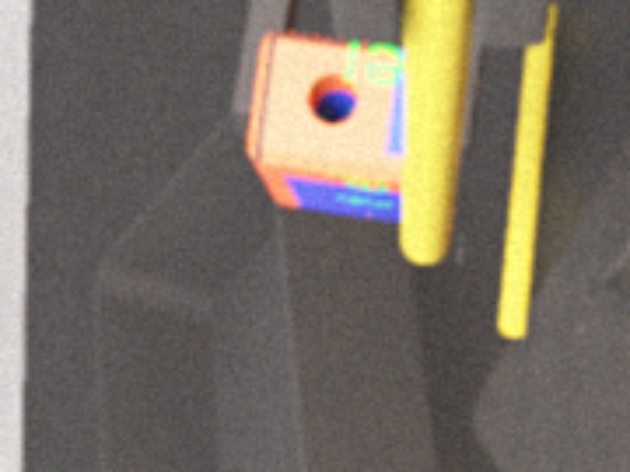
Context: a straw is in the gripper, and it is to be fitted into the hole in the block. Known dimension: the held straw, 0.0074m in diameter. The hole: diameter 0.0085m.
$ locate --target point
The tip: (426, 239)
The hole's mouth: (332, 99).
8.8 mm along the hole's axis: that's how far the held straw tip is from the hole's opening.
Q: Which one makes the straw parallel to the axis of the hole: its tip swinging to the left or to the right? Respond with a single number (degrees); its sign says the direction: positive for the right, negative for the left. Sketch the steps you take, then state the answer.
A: Tip at (426, 239)
50 mm back along its center line: (432, 131)
If it were straight, that would be at (412, 163)
The difference has a component of 20.4 px to the right
At about 7.89 px/mm, that's 20.4 / 7.89 = 2.6 mm
Its back end leans asin(2.6 / 50) = 3° that way, so its tip points to the left
Answer: 3
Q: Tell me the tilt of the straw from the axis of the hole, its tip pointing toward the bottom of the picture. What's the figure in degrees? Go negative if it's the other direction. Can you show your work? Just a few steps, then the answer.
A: Tip at (426, 239)
50 mm back along its center line: (432, 131)
If it were straight, that would be at (412, 163)
The difference has a component of 32.7 px toward the top of the picture
At about 7.96 px/mm, that's 32.7 / 7.96 = 4.1 mm
Its back end leans asin(4.1 / 50) = 5° that way, so its tip points toward the bottom of the picture
Answer: 5
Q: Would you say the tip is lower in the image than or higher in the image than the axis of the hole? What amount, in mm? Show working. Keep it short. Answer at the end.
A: Tip at (426, 239), hole at (332, 99)
Gap along the axis ≈ 8.8 mm
Pushed straight in, it lands at (428, 249)
Its miss has a component of 150.3 px toward the bottom of the picture
Scale that way ≈ 6.21 px/mm
Offset = 150.3 / 6.21 = 24.2 mm
Answer: 24.2 mm lower
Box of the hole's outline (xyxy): [306, 73, 358, 125]
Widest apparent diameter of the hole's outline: 53 px
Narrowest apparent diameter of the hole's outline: 52 px
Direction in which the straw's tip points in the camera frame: [-0.06, 0.04, 1.00]
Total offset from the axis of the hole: 28.7 mm
